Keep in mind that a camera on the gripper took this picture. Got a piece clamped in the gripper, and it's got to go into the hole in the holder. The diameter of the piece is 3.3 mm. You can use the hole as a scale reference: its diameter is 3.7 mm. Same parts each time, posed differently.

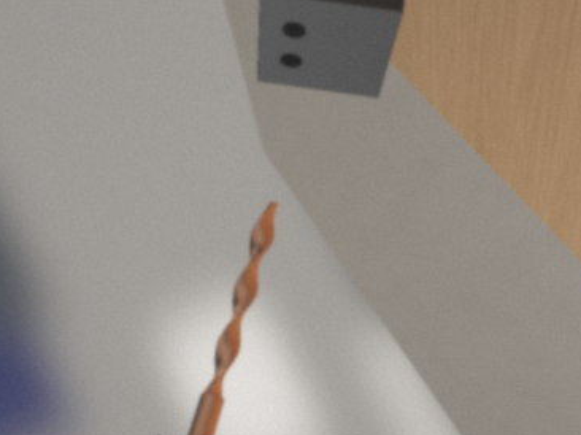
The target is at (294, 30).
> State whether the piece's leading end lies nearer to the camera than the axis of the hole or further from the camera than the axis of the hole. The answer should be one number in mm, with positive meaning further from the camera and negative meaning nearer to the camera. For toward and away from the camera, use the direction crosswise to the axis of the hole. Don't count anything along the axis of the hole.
1.5
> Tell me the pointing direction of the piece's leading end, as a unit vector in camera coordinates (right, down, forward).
[0.24, -0.90, 0.37]

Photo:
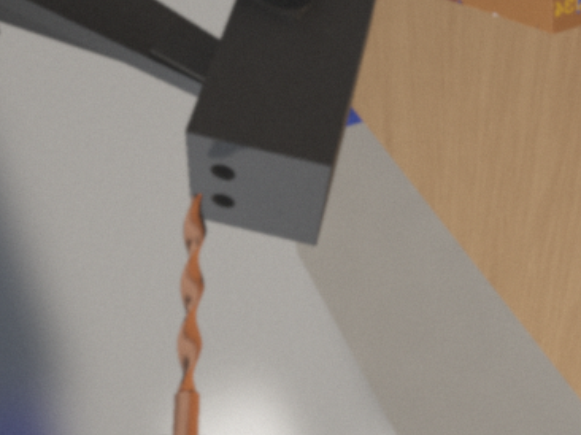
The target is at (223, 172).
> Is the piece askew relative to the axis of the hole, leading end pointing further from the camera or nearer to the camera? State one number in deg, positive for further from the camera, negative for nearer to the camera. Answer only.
-3.2
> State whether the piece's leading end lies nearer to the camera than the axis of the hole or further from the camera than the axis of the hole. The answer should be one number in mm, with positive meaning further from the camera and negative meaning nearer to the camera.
-1.0
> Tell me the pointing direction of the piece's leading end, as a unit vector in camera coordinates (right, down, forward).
[-0.02, -0.92, 0.38]

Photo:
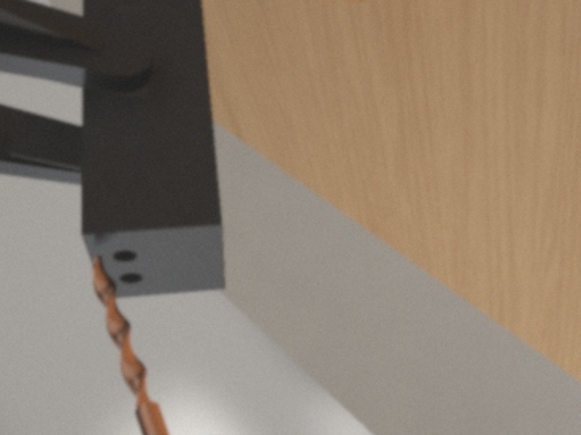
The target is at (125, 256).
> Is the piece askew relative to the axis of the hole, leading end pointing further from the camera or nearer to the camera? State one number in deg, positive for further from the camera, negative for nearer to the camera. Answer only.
16.9
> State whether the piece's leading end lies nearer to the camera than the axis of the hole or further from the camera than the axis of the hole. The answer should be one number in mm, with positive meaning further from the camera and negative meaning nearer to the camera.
-3.2
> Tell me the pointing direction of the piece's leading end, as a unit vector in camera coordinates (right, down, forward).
[-0.41, -0.68, 0.61]

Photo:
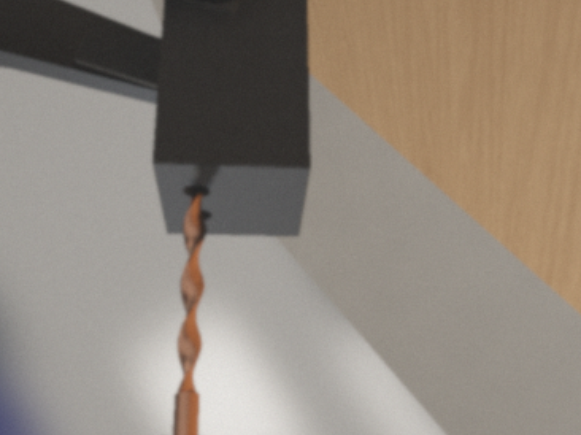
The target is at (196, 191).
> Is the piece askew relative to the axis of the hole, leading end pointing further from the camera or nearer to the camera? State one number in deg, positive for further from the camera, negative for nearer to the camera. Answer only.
0.0
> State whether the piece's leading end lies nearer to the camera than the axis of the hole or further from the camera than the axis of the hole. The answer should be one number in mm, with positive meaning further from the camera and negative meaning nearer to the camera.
0.0
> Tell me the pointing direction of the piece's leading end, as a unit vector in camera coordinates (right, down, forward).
[-0.02, -0.92, 0.38]

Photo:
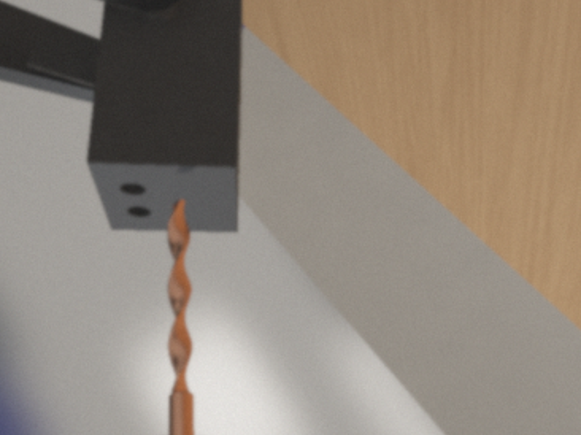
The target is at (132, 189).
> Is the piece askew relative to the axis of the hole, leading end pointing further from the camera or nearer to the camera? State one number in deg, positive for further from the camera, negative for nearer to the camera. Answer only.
3.4
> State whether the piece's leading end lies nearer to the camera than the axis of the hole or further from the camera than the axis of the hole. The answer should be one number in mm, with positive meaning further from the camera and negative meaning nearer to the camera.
-5.4
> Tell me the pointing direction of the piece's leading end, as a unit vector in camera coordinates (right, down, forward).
[-0.09, -0.90, 0.42]

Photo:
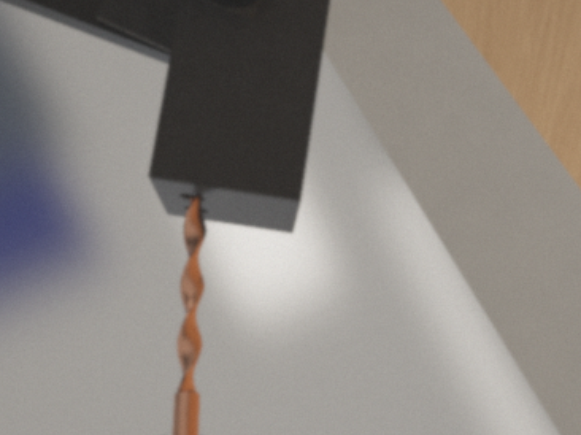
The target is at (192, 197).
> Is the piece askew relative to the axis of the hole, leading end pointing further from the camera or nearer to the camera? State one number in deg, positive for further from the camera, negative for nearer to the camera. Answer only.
14.2
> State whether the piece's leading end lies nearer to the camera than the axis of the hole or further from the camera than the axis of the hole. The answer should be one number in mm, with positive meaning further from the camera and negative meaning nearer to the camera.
-3.7
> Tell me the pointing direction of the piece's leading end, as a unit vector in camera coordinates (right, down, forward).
[-0.02, -0.92, 0.38]

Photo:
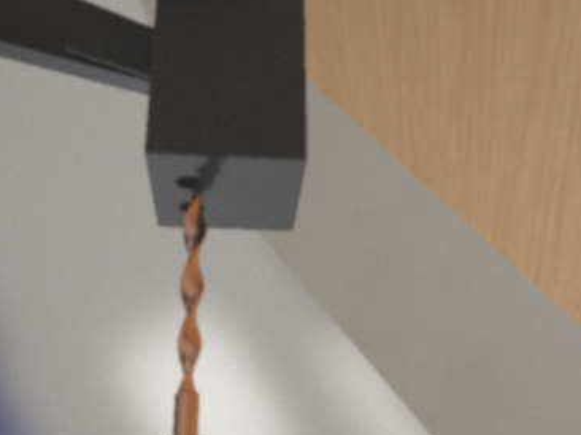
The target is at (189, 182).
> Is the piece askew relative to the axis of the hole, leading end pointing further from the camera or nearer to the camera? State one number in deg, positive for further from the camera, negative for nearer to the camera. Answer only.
0.0
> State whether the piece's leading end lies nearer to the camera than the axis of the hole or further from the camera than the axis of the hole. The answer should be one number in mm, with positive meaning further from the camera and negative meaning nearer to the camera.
2.7
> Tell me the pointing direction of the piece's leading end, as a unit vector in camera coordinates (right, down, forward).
[-0.02, -0.92, 0.38]
